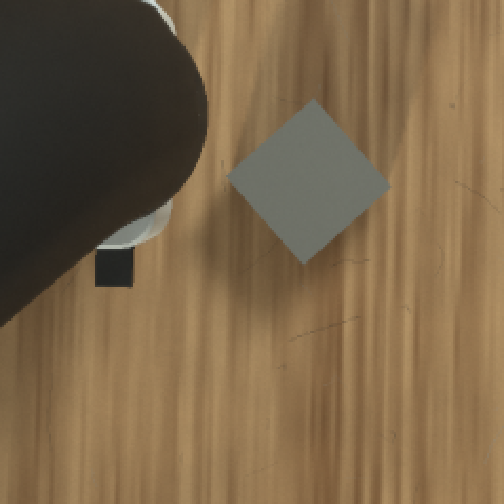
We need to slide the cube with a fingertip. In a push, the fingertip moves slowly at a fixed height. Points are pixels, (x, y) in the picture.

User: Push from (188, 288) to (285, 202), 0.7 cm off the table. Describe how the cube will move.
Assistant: It slides along with almost no turn.
